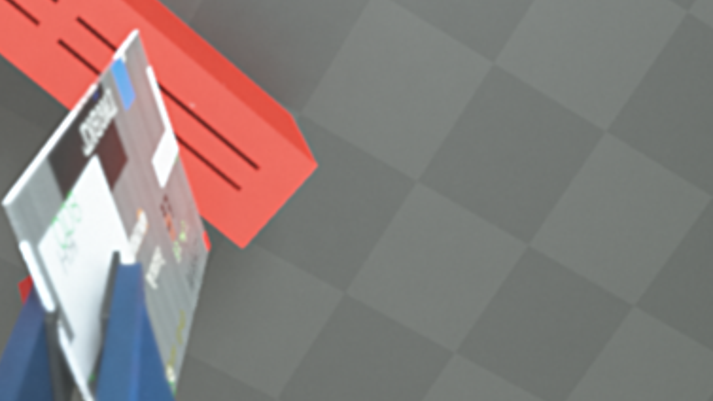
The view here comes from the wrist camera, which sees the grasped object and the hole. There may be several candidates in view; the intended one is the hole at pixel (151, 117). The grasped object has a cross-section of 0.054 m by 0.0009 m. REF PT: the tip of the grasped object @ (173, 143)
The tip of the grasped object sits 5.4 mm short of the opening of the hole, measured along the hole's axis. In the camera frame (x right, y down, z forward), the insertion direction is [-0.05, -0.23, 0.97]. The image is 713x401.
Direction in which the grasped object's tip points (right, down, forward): [0.08, -0.37, 0.92]
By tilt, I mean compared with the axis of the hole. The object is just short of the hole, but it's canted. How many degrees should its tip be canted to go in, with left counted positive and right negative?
+7°
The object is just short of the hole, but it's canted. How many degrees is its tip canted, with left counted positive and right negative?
-7°
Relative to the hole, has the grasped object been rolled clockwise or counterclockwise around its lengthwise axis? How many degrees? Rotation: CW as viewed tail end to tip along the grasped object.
33° clockwise
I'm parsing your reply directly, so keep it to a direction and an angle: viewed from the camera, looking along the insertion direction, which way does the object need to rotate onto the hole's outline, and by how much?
counterclockwise 33°
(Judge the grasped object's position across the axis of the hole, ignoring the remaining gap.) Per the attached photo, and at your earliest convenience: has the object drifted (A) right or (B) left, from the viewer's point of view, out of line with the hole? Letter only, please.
A
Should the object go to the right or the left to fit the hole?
It should go to the left.
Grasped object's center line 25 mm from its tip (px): (154, 189)
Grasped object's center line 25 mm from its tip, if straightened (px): (170, 172)
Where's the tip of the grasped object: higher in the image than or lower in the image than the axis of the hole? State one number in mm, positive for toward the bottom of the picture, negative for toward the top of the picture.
5.0
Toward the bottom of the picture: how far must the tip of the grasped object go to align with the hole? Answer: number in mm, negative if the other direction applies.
-5.0
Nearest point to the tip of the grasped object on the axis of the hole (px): (150, 121)
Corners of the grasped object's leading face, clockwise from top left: (136, 37), (140, 36), (208, 240), (204, 241)
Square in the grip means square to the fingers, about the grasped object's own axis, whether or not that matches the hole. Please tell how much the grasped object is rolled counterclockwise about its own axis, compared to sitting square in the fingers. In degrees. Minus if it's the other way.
14
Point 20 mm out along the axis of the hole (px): (146, 136)
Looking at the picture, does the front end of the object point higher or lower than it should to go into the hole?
higher
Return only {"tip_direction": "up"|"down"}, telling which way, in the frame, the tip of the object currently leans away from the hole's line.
{"tip_direction": "up"}
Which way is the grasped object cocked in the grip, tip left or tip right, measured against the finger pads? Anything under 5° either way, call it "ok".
Right
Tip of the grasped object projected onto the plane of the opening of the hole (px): (174, 137)
